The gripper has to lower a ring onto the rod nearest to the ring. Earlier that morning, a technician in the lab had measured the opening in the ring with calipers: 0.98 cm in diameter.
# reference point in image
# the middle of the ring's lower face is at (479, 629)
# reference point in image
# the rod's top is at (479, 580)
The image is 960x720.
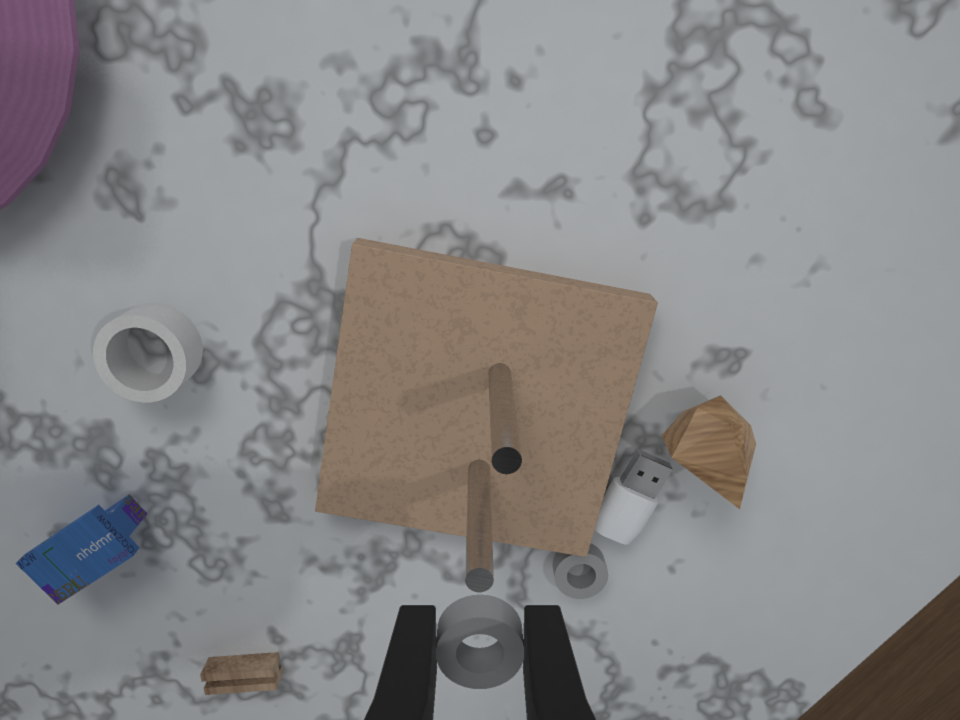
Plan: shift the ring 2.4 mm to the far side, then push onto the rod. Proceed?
Yes. It's already straight, so go ahead.
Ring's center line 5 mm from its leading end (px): (479, 645)
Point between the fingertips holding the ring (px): (479, 638)
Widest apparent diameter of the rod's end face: 29 px
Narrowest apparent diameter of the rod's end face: 24 px
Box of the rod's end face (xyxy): [465, 568, 493, 592]
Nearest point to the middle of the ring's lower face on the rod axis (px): (479, 638)
